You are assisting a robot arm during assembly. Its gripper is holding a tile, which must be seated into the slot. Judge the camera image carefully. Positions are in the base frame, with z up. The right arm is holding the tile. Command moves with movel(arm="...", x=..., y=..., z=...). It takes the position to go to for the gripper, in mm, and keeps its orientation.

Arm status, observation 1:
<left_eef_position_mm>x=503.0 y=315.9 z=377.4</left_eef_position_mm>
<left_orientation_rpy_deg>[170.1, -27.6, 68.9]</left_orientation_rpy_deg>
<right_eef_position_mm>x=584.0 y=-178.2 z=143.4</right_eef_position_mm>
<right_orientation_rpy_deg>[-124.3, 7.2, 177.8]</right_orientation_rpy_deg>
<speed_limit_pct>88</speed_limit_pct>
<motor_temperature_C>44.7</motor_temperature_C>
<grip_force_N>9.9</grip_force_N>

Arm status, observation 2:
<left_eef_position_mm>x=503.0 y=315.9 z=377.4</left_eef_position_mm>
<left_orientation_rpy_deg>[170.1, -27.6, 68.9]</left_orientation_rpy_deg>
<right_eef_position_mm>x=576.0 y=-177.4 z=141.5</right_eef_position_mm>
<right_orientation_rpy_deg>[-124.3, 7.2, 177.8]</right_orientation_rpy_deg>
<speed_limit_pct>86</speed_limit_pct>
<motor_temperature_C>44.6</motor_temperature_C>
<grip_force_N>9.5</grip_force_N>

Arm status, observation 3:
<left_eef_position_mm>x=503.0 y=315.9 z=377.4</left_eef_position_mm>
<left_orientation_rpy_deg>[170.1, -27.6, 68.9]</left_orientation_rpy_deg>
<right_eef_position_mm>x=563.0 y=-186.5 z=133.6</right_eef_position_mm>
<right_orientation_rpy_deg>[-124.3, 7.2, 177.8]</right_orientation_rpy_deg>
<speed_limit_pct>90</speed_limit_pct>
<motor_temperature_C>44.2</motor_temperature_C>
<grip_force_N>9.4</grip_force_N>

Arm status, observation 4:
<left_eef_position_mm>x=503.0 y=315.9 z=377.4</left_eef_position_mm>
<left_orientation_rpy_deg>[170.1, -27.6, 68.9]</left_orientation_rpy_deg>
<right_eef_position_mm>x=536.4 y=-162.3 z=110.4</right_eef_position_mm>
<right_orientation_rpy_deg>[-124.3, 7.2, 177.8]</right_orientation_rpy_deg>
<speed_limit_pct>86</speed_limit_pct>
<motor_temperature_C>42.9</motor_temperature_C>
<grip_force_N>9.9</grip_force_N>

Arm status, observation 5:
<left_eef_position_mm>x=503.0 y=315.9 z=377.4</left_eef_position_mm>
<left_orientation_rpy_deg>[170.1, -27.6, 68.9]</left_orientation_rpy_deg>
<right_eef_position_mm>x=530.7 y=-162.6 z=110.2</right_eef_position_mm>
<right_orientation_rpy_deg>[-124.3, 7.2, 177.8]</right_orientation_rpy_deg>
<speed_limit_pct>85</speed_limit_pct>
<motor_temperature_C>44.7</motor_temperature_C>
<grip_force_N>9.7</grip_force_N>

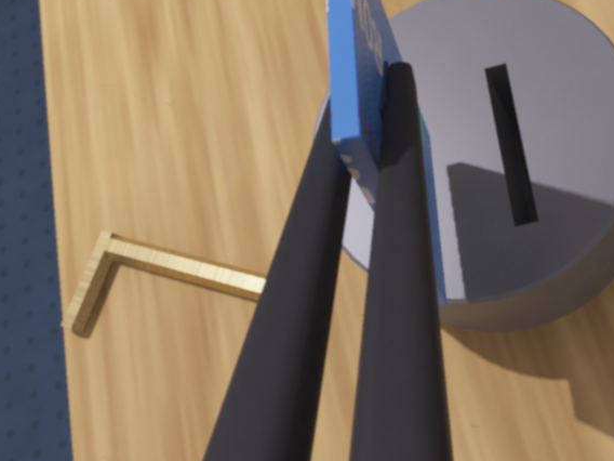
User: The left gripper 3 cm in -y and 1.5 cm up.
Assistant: movel(arm="left", x=503.0, y=285.9, z=392.4)
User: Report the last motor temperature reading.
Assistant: 44.7 C
